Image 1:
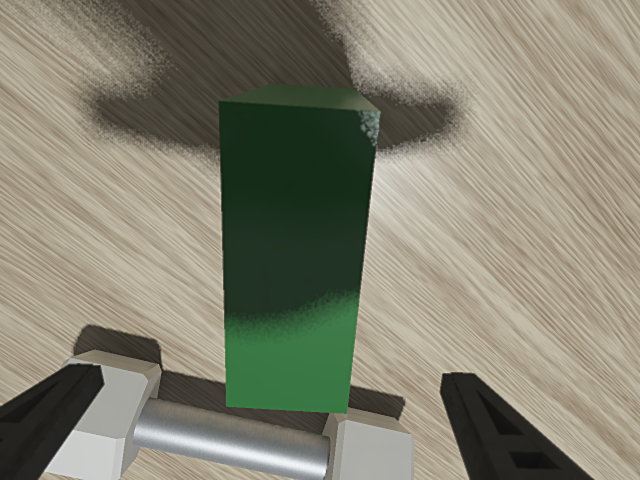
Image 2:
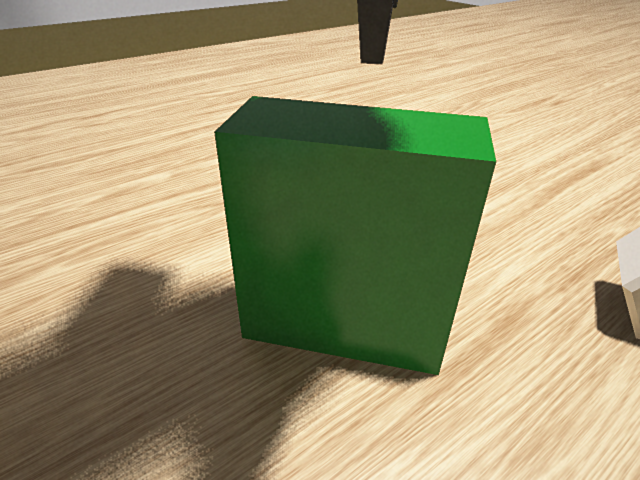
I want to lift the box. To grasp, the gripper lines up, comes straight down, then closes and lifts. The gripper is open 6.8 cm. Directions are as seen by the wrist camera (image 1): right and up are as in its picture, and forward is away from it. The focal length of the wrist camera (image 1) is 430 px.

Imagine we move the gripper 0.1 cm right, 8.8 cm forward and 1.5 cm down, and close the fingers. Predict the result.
The fingers miss it, and close on air.
